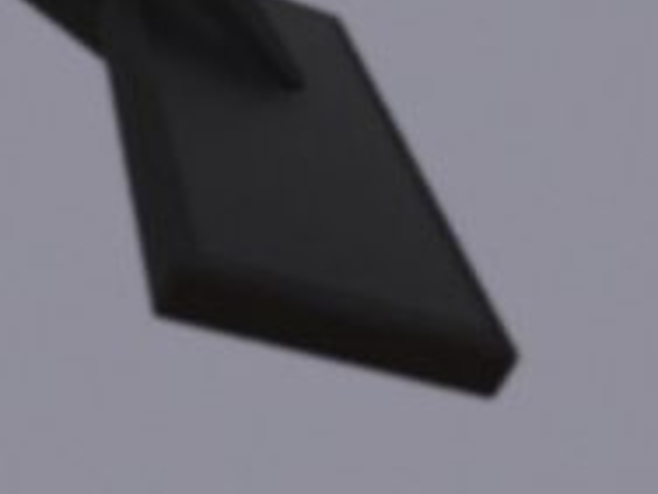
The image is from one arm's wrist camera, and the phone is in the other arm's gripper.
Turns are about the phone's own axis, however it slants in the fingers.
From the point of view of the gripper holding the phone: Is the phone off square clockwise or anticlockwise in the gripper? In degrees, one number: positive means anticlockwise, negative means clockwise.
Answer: -15
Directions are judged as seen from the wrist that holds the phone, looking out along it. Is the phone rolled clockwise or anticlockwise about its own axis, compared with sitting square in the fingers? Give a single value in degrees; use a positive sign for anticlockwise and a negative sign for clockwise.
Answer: -15
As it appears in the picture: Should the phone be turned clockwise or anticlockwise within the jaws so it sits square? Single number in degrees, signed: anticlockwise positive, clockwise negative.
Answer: -15
